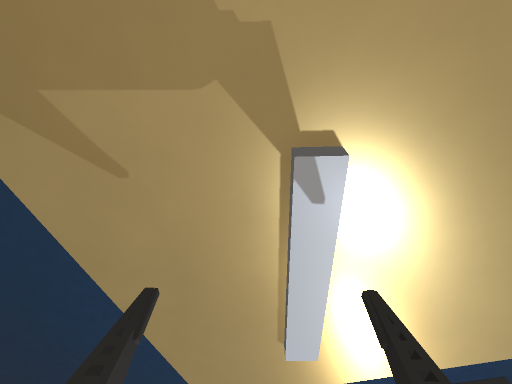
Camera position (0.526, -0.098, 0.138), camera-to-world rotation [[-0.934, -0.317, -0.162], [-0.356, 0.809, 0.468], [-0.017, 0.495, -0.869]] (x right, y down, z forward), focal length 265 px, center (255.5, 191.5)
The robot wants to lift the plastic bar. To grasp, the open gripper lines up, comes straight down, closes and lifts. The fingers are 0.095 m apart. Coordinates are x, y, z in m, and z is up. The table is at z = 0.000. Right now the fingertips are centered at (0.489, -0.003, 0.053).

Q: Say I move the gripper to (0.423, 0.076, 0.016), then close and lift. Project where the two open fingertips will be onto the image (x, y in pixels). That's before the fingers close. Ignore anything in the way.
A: (242, 337) and (366, 339)

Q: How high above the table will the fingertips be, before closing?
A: 0.016 m

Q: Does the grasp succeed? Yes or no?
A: No
